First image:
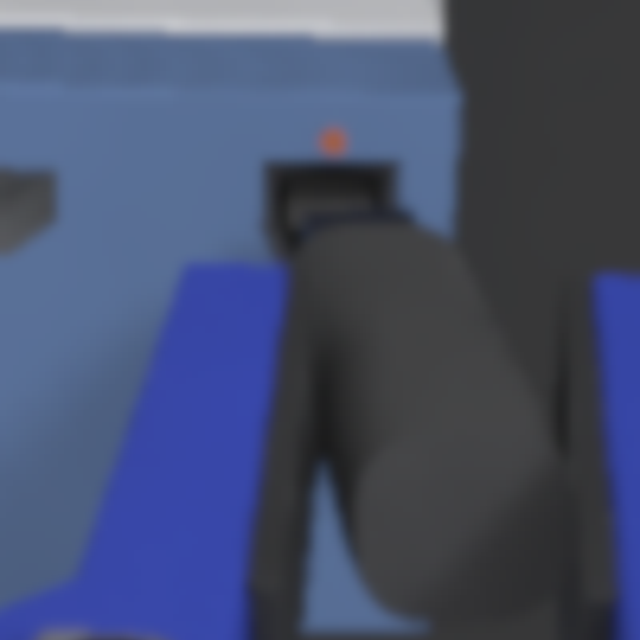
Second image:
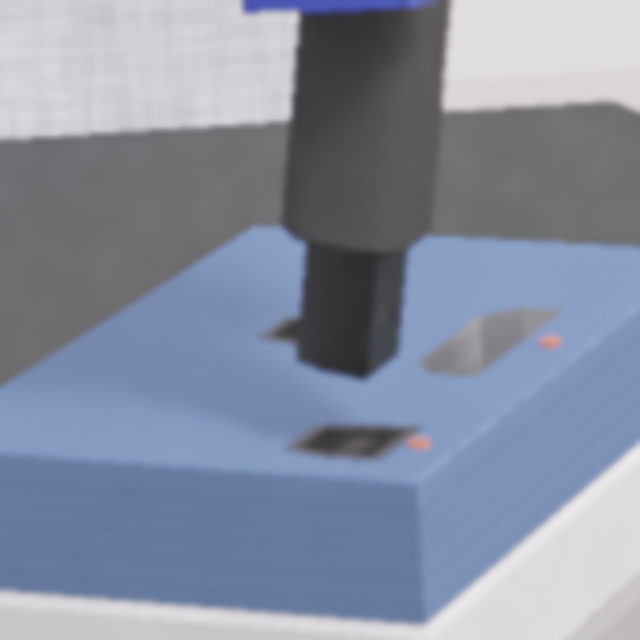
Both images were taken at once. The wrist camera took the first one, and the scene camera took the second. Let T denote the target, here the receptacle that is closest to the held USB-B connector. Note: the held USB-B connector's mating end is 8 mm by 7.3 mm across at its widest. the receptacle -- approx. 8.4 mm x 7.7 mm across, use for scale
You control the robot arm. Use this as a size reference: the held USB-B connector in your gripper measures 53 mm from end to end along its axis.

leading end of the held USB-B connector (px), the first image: [357, 254]
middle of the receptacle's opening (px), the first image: [329, 218]
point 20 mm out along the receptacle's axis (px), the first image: [356, 336]
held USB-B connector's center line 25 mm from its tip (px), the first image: [399, 364]
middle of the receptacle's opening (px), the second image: [350, 440]
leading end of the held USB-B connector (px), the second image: [344, 361]
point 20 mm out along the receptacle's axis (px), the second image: [336, 222]
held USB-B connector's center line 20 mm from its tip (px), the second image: [363, 144]
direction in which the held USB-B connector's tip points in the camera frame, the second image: [-0.10, 0.88, 0.46]
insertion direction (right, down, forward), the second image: [0.05, 0.91, 0.41]
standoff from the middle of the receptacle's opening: 7.7 mm
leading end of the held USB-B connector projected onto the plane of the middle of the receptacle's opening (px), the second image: [350, 445]
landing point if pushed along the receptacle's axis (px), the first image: [346, 212]
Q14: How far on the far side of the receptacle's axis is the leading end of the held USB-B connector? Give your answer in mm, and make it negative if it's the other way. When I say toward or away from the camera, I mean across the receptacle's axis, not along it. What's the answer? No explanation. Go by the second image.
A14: -1.4
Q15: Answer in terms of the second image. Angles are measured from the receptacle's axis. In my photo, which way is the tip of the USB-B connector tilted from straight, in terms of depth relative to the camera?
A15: Away from the camera
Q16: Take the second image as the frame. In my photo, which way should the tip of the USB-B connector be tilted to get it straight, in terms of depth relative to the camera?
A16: Toward the camera
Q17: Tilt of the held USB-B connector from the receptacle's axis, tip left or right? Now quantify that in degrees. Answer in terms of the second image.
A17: left, 8°
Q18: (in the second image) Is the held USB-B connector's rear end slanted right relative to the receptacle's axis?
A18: yes
